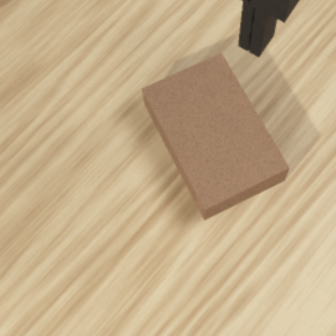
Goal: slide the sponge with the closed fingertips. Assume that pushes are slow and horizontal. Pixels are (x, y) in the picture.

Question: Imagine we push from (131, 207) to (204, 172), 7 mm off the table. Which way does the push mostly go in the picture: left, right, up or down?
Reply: right

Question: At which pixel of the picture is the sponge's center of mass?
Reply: (213, 134)

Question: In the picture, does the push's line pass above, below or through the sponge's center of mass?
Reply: Below it

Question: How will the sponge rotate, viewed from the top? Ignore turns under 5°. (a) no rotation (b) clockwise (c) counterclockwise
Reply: c
